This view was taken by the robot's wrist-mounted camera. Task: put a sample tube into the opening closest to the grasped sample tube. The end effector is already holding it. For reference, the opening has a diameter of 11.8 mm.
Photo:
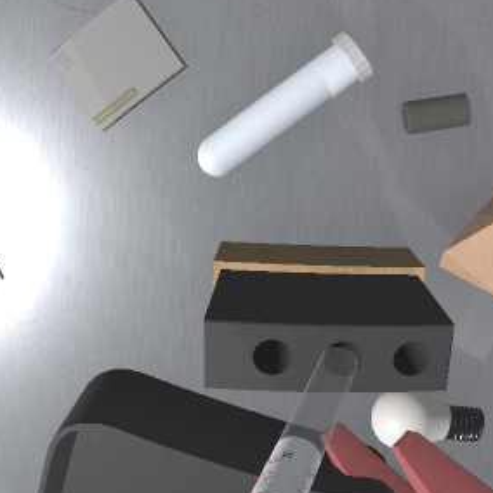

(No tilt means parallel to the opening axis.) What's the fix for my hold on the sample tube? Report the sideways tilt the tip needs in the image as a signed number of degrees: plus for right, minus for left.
-20°
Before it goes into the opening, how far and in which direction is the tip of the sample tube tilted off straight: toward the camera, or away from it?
4° toward the camera
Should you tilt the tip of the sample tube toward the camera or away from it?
away
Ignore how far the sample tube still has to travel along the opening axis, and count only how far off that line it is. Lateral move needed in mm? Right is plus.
1.1 mm
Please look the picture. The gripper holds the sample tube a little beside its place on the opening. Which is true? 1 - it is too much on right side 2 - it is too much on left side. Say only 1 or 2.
2
